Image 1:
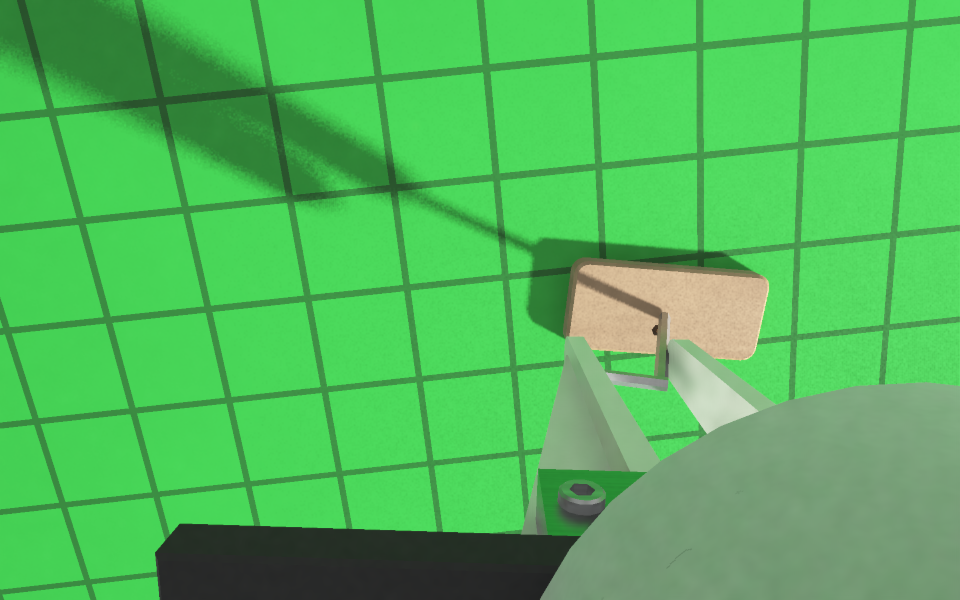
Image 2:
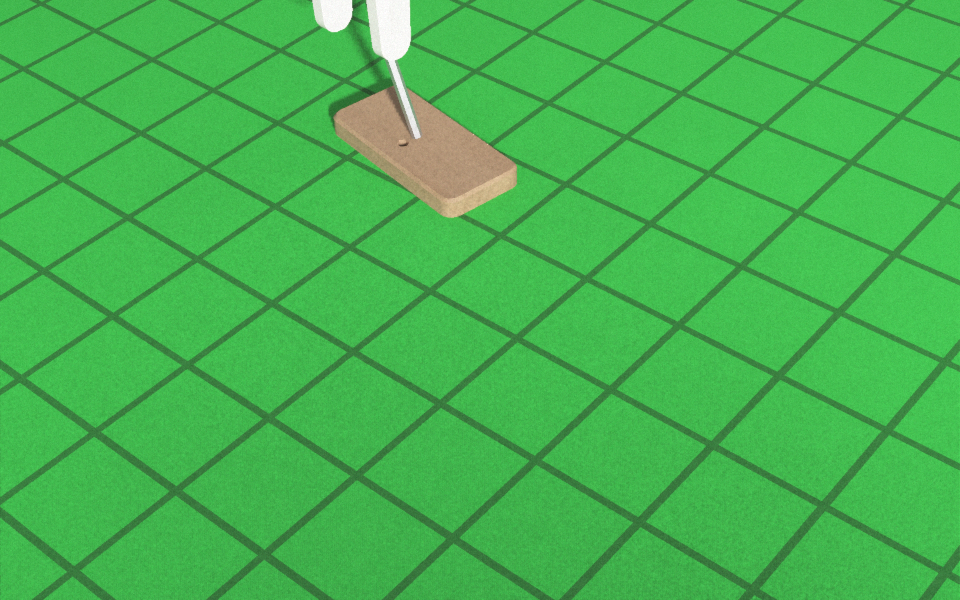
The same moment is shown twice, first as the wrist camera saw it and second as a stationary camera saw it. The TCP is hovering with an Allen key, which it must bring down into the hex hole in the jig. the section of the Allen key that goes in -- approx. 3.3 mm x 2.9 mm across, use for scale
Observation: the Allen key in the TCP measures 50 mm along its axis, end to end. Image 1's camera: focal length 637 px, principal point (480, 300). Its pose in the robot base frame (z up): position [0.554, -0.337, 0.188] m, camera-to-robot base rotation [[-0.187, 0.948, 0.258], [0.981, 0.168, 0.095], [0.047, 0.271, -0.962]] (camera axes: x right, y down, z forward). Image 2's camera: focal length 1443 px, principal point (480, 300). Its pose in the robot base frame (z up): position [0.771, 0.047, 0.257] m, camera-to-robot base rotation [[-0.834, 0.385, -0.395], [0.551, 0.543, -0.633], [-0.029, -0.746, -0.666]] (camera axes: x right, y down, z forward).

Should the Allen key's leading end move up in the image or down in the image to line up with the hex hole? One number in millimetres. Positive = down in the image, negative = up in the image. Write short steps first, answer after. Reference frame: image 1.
Leading end at (664, 316), hex hole at (657, 330)
Gap along the axis ≈ 0.6 mm
Pushed straight in, it lands at (664, 315)
Its miss has a component of 14.3 px up in the image
Scale that way ≈ 3.15 px/mm
Offset = 14.3 / 3.15 = 4.5 mm
So: 4.5
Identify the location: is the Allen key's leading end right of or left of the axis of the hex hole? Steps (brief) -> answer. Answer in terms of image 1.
Leading end at (664, 316), hex hole at (657, 330)
Gap along the axis ≈ 0.6 mm
Pushed straight in, it lands at (664, 315)
Its miss has a component of 5.1 px right
Scale that way ≈ 3.25 px/mm
Offset = 5.1 / 3.25 = 1.6 mm
So: Right
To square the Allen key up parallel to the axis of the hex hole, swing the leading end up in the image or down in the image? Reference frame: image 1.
Down
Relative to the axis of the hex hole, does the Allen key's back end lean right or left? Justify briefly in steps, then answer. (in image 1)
Leading end at (664, 316)
30 mm back along its center line: (662, 354)
If it were straight, that would be at (702, 351)
The difference has a component of 37.7 px left
At about 3.82 px/mm, that's 37.7 / 3.82 = 9.9 mm
Its back end leans asin(9.9 / 30) = 19° that way, so its leading end points right
So: Left
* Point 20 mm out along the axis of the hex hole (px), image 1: (680, 353)
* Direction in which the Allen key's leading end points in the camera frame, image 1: [0.28, -0.30, 0.91]
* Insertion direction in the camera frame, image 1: [-0.05, -0.27, 0.96]
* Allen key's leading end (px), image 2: (417, 137)
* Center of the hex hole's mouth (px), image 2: (403, 143)
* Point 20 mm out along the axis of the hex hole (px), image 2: (398, 86)
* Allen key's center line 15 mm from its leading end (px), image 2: (401, 91)
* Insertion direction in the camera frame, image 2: [0.03, 0.75, 0.67]
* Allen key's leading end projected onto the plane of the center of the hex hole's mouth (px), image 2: (417, 138)
